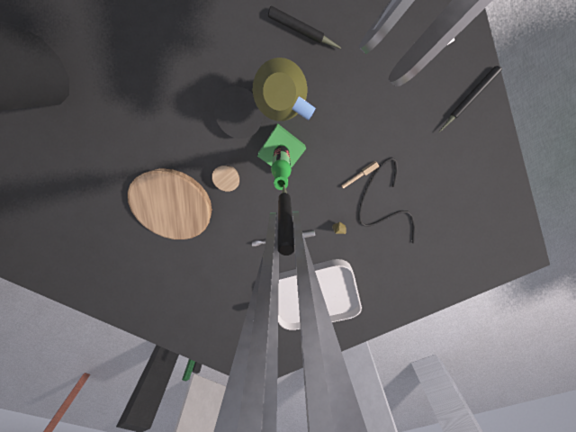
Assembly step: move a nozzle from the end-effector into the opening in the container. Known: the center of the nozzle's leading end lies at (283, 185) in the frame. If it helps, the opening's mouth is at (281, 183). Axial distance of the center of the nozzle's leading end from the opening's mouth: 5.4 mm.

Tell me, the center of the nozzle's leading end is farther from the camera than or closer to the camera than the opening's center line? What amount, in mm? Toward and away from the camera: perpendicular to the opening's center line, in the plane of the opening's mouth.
Closer, 0.3 mm

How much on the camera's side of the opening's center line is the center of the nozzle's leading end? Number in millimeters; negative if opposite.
0.3

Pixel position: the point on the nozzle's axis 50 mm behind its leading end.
(285, 217)

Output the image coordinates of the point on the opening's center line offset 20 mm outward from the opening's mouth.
(280, 193)

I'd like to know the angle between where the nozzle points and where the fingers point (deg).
1.0 degrees

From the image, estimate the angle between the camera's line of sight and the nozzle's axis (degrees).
24.0 degrees

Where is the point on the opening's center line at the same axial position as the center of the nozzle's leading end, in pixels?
(280, 186)

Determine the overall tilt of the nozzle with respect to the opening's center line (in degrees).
0.8 degrees
